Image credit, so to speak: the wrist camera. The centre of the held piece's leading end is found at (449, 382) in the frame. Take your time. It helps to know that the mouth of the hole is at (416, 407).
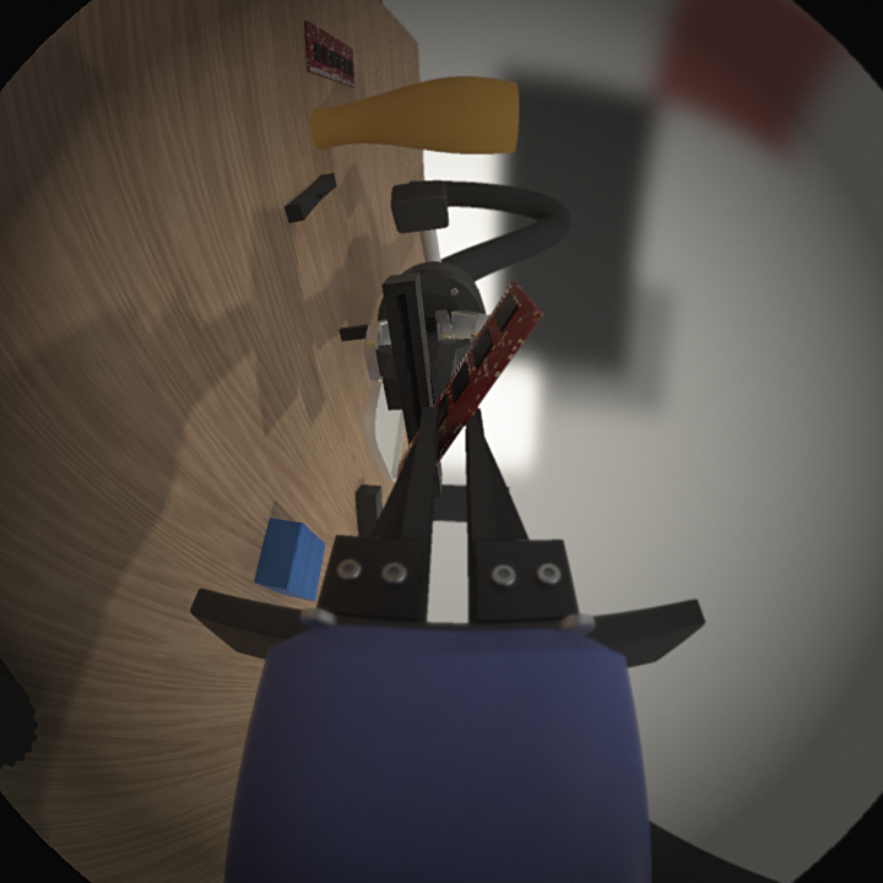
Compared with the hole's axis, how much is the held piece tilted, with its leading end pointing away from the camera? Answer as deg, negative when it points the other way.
+0.1
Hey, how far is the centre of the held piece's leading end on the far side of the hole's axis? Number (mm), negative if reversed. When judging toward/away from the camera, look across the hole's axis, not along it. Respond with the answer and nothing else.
-13.2
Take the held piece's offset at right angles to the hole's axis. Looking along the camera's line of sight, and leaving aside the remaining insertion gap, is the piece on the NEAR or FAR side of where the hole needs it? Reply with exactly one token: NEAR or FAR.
NEAR
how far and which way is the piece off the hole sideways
12.0 mm right
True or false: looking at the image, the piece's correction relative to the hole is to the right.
False
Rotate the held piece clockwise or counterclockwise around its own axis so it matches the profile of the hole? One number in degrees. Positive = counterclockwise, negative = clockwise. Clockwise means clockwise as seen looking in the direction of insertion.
+33.1
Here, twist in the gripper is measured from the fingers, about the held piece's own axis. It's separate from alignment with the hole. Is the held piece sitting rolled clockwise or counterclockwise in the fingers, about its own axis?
Clockwise
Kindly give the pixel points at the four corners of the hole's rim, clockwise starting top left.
(396, 296), (405, 295), (432, 487), (425, 487)
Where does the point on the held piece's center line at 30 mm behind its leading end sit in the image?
(449, 427)
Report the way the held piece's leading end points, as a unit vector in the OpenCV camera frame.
[0.02, -0.61, 0.80]
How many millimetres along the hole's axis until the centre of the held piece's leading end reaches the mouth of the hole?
0.7 mm
